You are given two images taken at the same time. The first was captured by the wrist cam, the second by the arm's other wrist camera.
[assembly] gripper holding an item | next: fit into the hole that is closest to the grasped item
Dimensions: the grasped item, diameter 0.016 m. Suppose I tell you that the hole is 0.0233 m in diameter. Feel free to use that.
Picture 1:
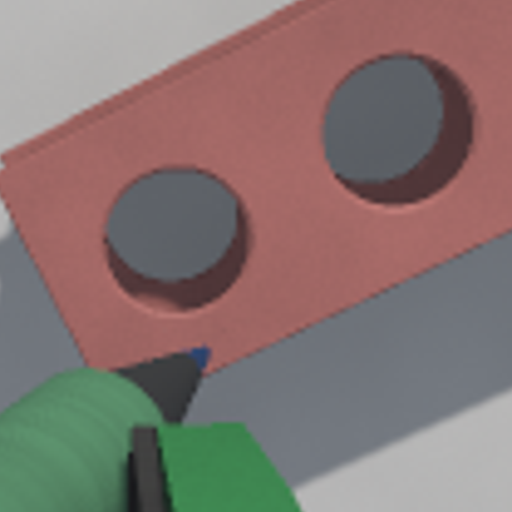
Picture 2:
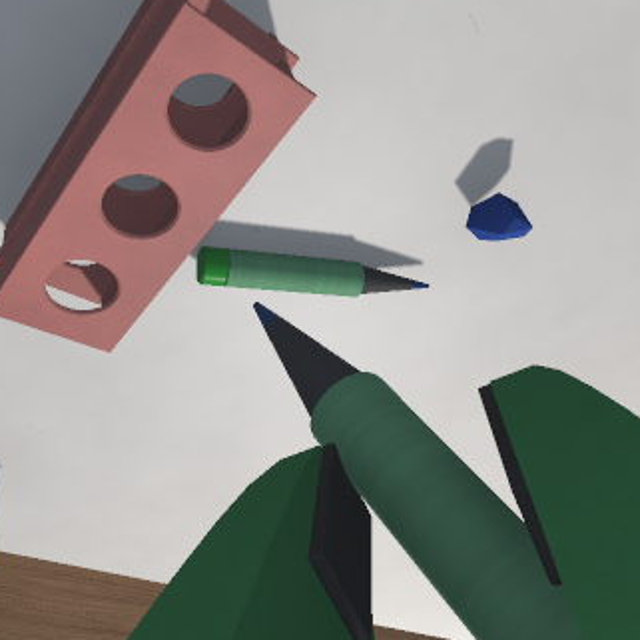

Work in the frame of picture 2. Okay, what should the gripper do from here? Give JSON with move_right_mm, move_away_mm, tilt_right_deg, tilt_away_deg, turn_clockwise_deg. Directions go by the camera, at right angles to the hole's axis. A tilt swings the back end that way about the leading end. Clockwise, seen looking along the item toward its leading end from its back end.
{"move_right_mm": -0.5, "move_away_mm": -2.1, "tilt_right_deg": -18, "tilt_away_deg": 7, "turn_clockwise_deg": 0}
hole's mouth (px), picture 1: (176, 243)
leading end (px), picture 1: (204, 353)
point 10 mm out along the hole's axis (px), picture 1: (179, 255)
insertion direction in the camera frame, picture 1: [0.10, -0.25, 0.96]
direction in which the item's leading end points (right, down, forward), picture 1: [0.42, -0.24, 0.87]
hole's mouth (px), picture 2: (208, 113)
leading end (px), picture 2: (256, 305)
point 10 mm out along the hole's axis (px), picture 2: (213, 131)
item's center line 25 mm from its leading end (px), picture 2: (313, 369)
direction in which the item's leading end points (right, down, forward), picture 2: [-0.53, -0.53, 0.66]
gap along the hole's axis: 79.1 mm
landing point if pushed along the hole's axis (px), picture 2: (212, 119)
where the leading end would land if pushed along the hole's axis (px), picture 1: (177, 230)
